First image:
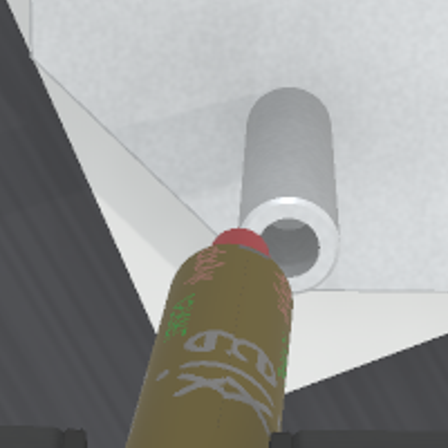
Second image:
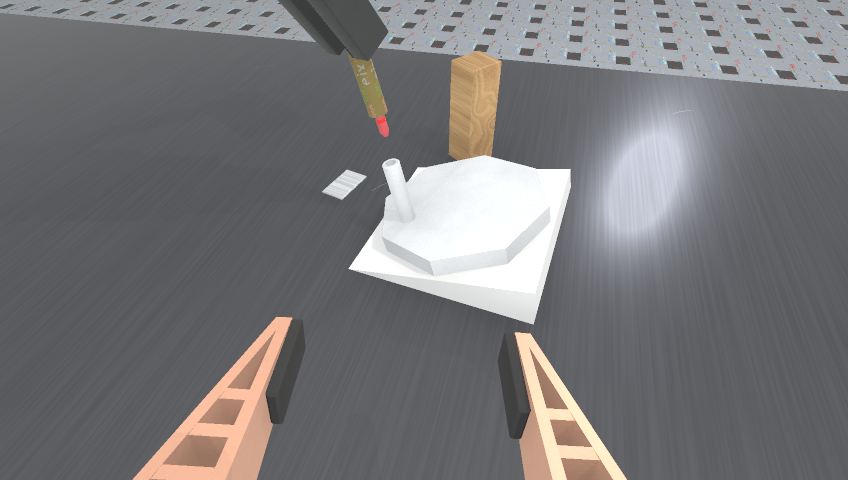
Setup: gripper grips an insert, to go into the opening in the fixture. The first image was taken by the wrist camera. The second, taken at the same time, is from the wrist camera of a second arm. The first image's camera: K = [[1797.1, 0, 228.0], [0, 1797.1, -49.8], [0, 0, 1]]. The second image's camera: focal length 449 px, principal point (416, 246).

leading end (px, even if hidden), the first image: (241, 245)
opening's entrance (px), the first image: (288, 248)
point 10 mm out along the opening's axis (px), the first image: (288, 296)
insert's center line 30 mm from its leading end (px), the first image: (206, 431)
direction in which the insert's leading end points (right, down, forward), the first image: [0.07, -0.20, 0.98]
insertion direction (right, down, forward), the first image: [0.03, -0.20, 0.98]
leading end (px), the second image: (386, 135)
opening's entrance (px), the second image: (390, 162)
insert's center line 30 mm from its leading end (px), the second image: (364, 70)
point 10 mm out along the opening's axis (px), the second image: (384, 143)
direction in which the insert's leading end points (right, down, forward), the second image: [0.26, 0.76, 0.60]
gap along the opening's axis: 10.9 mm
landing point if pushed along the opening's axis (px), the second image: (392, 156)
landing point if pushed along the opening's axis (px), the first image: (245, 195)

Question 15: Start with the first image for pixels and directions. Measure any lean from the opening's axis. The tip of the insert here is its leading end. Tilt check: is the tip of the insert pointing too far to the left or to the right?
right

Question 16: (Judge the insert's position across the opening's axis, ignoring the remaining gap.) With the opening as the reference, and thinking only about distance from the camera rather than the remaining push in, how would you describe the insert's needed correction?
Further from the camera

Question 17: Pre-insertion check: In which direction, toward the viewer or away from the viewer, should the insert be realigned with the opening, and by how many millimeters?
Away from the viewer, 4.3 mm

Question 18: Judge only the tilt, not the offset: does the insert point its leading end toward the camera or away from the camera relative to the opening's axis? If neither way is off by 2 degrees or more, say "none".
none

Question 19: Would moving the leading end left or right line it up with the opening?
right
